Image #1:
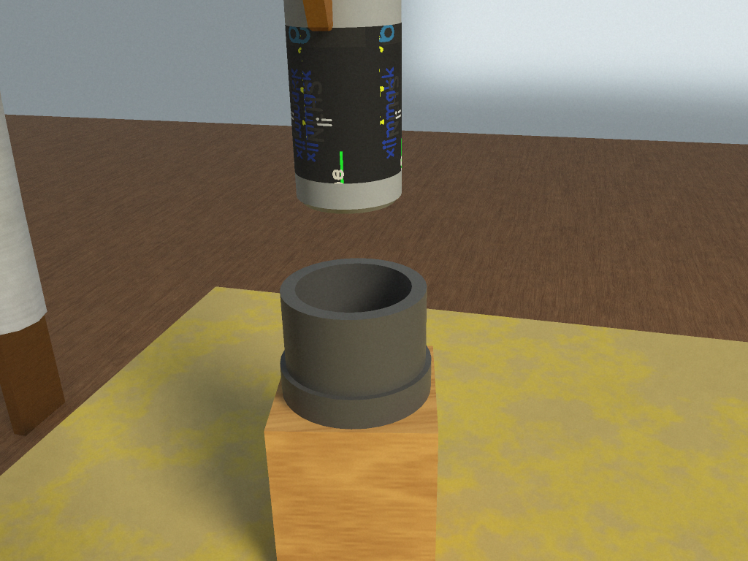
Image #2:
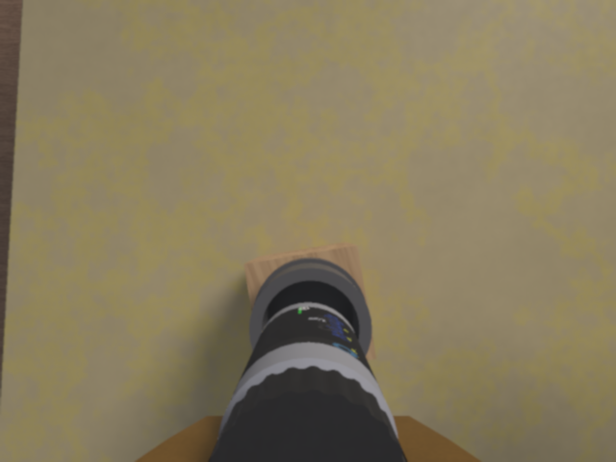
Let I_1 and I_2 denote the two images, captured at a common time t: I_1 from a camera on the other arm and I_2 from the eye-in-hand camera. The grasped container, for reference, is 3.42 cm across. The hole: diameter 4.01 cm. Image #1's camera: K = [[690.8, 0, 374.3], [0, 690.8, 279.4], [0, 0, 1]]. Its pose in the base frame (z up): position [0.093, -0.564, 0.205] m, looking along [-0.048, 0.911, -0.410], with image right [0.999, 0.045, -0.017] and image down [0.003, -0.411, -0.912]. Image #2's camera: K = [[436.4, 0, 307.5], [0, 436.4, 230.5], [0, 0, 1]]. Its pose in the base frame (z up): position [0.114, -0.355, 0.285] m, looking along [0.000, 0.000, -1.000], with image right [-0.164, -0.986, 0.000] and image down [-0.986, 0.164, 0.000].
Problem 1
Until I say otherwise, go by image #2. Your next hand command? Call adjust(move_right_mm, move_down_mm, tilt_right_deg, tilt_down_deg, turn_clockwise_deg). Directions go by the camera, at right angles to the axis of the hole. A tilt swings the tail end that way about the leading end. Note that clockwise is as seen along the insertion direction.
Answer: adjust(1.1, -0.7, 0, 0, 0)
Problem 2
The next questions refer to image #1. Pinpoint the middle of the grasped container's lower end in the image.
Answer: (349, 198)
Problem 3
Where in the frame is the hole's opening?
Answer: (353, 286)
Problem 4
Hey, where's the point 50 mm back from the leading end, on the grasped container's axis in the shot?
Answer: (343, 37)
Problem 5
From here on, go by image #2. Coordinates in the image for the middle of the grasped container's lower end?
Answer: (307, 352)
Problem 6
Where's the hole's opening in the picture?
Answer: (310, 329)
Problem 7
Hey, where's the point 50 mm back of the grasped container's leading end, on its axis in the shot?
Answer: (307, 414)
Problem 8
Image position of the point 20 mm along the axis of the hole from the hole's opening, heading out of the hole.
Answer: (310, 341)
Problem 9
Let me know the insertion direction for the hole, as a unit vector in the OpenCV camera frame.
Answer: [0.00, 0.00, 1.00]
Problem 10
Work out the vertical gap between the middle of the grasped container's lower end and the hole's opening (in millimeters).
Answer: 31 mm
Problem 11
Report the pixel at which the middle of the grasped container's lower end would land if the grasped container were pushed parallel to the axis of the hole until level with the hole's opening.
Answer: (307, 331)
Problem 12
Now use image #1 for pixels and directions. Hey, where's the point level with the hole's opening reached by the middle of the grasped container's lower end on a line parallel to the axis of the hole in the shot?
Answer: (352, 284)
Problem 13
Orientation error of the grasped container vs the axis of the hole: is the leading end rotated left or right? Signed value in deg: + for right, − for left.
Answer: 0
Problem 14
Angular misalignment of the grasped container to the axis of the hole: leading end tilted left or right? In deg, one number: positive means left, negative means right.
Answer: 0
